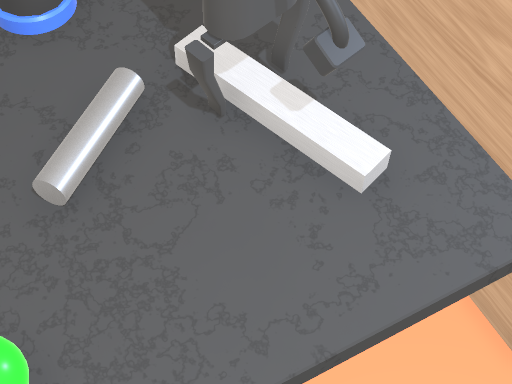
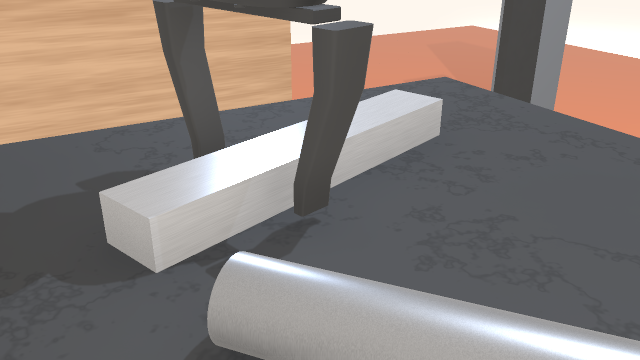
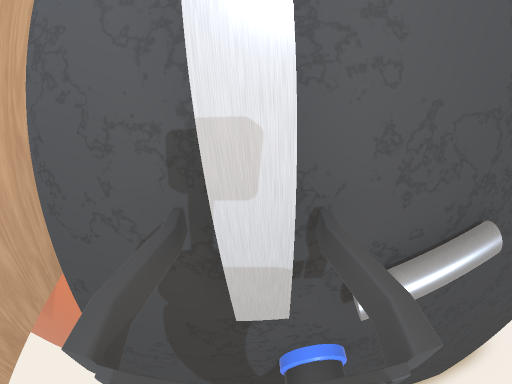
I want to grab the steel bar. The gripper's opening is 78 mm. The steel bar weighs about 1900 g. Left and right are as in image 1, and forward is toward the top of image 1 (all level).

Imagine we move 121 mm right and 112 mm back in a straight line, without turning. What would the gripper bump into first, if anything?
Nothing
